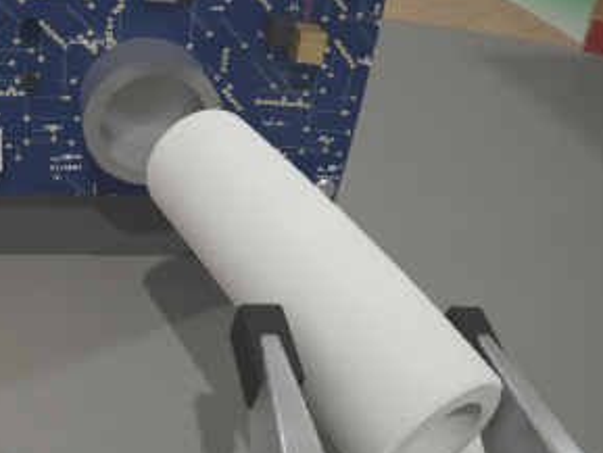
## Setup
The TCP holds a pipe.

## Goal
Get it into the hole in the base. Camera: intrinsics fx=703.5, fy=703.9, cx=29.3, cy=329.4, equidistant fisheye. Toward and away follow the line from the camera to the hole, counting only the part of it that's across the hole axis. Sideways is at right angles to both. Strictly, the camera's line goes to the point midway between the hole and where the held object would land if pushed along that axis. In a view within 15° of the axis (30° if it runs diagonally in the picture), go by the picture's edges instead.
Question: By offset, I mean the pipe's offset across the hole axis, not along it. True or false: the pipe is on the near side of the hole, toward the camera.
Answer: True
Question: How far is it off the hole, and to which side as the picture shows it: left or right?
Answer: 7.0 mm to the right
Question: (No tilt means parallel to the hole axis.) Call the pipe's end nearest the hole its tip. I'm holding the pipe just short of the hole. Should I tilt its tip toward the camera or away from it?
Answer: Away from the camera.
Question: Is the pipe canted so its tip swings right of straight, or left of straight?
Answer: Left
